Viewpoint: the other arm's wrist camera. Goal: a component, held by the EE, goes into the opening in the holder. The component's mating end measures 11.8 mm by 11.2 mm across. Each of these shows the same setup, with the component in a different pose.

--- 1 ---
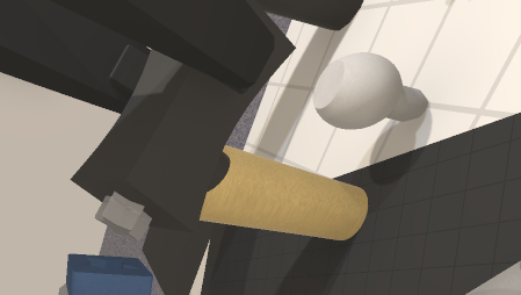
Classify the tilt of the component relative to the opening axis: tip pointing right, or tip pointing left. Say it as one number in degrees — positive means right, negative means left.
-23
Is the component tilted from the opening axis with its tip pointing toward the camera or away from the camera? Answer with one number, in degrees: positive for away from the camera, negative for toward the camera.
-20
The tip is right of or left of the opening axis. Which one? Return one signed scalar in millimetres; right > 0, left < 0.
+1

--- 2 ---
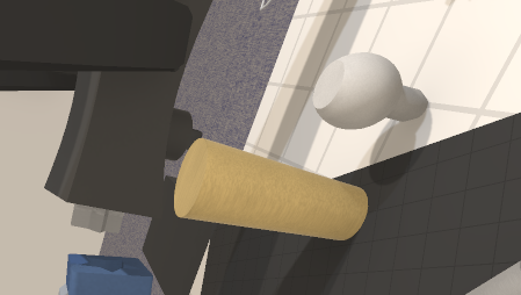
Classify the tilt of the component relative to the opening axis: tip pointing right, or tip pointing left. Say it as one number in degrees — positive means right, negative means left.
-7
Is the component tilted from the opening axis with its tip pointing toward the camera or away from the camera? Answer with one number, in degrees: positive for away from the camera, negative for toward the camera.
-1
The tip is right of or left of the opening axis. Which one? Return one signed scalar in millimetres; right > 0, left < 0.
-4

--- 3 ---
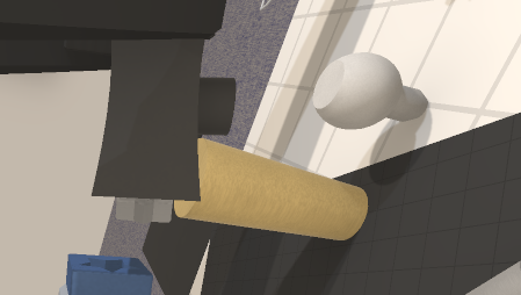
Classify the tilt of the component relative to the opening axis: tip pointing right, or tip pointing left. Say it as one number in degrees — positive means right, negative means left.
+2
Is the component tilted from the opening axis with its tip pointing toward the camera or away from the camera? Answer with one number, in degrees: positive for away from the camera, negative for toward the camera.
+1
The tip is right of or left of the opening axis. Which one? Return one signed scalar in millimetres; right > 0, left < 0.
+7

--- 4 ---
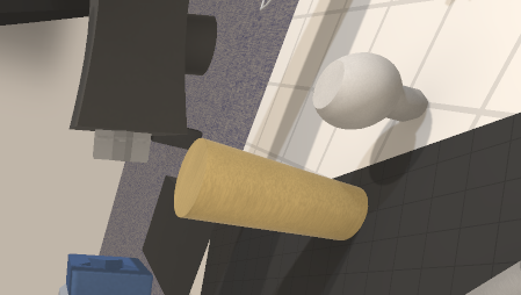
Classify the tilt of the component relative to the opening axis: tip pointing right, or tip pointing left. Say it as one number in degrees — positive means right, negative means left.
0
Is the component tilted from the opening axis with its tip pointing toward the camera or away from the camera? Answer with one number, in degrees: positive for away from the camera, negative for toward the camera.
0
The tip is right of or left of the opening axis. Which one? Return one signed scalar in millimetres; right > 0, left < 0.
0

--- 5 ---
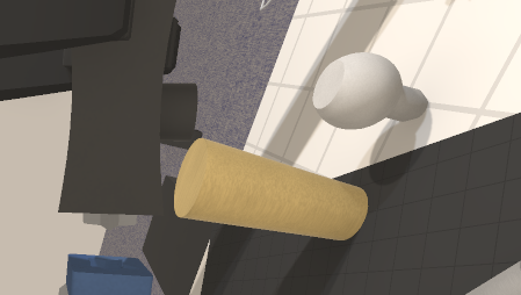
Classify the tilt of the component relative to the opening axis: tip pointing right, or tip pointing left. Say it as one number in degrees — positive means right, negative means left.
+3
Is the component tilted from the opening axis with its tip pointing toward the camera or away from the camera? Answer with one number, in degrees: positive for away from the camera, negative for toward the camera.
+11
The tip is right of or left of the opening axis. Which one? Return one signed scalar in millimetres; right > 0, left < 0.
-1

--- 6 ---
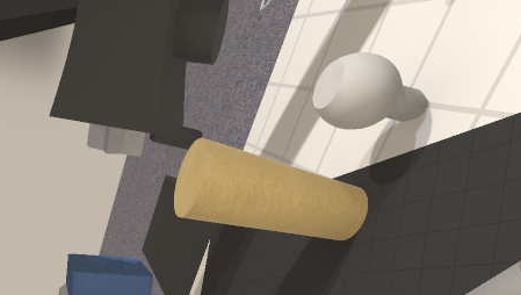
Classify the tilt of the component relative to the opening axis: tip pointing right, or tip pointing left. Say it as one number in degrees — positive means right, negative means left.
-3
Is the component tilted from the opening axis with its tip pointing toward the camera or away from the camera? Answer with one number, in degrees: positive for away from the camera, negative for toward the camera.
+8
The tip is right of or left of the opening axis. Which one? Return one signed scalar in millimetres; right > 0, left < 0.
-1

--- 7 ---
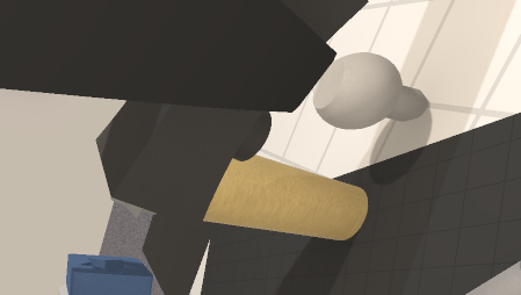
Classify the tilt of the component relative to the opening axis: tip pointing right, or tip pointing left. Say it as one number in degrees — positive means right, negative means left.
-23
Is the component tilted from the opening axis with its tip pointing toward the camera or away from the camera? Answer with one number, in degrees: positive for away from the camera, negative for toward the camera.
+21
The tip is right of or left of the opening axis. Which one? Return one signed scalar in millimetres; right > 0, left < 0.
+4

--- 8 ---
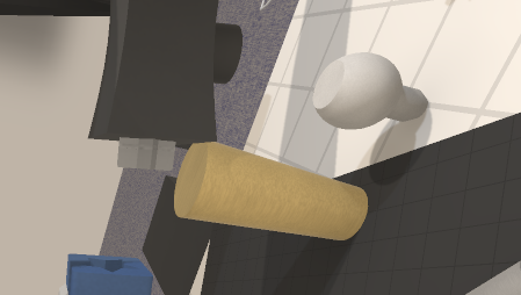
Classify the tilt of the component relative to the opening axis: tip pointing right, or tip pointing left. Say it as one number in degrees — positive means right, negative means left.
0
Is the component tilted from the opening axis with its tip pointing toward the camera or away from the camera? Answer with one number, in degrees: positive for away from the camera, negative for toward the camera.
-2
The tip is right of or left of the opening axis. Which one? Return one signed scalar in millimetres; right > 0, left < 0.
+5
